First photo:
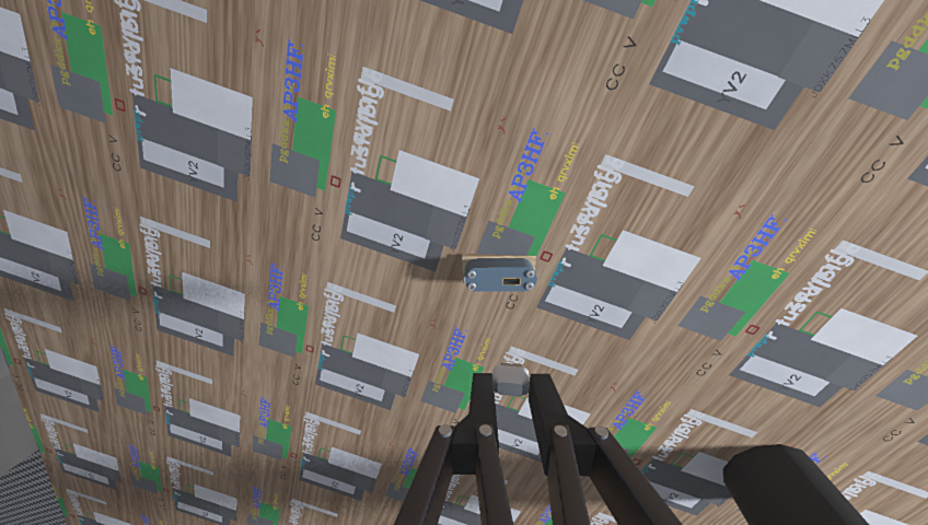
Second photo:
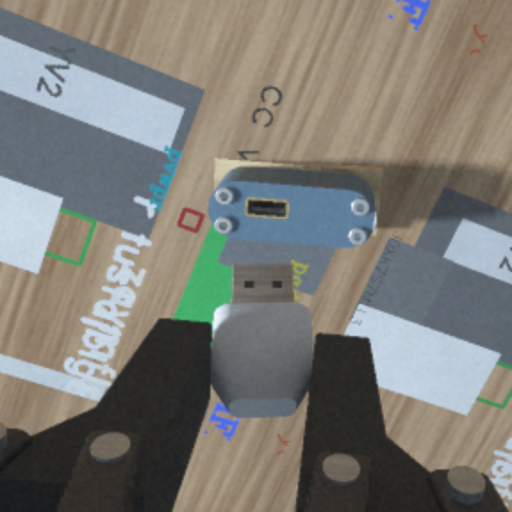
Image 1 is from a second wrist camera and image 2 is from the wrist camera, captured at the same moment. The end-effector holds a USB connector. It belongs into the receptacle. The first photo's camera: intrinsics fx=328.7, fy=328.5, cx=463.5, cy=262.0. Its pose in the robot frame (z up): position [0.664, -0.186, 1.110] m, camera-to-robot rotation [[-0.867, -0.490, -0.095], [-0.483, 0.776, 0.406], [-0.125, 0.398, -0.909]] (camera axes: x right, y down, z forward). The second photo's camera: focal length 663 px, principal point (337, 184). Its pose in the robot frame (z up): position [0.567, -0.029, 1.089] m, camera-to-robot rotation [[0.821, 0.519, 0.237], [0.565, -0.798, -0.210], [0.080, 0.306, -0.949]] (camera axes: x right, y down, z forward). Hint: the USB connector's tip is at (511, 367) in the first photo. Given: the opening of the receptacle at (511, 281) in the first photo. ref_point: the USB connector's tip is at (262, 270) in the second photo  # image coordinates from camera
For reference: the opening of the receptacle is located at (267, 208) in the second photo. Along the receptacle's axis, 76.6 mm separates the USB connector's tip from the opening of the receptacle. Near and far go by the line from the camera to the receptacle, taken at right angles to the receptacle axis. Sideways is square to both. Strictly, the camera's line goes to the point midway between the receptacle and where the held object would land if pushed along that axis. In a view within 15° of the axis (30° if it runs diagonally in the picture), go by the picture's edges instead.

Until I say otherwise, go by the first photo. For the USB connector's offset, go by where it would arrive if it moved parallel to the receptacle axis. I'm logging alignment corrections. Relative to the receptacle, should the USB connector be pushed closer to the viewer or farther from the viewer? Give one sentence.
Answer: It should be pushed closer to the viewer.

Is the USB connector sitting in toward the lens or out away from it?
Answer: out

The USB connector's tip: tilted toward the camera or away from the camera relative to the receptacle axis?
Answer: away

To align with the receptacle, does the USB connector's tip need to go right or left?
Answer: right

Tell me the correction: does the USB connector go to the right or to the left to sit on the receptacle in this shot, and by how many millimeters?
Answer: To the right, 11.4 millimeters
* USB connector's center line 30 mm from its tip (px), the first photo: (509, 388)
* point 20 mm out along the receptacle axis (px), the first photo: (514, 294)
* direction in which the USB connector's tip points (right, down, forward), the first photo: [0.16, -0.01, 0.99]
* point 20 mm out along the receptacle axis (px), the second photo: (258, 230)
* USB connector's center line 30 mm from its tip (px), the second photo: (262, 402)
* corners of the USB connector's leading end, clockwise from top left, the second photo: (232, 262), (292, 262), (291, 277), (232, 277)
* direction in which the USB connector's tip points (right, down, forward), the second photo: [-0.09, -0.65, 0.75]
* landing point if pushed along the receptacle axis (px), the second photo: (296, 167)
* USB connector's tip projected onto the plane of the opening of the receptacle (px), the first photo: (499, 298)

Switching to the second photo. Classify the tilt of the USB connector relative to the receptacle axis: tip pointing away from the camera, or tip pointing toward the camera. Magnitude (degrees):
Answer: toward, 20°

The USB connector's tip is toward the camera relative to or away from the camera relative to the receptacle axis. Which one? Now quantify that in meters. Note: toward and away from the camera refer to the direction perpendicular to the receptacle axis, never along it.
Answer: toward, 0.0161 m

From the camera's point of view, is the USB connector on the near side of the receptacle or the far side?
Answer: The near side.
